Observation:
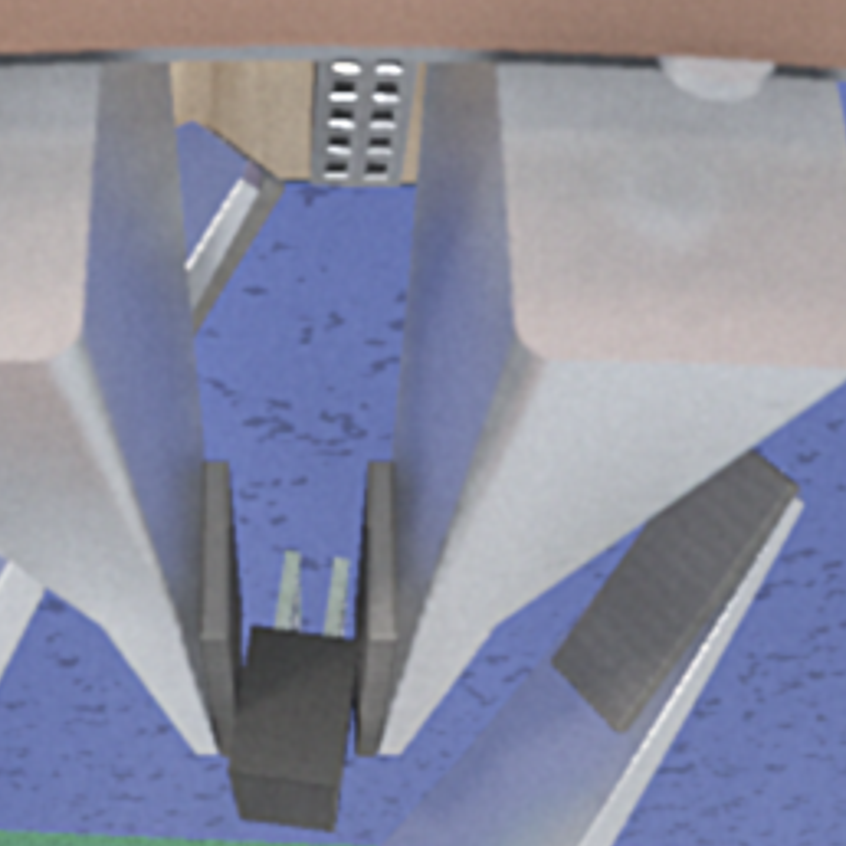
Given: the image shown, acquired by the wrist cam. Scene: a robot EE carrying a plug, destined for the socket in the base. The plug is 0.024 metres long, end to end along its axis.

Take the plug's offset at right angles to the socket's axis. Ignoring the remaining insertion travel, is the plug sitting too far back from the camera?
Yes.

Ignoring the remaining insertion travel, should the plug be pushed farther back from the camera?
No.

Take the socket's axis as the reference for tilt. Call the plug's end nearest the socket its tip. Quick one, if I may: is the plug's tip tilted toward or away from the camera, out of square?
Toward

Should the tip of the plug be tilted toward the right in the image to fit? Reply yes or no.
no

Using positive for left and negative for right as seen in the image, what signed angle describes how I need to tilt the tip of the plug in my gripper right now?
9°

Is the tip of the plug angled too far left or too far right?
Too far right

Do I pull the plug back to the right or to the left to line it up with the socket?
right
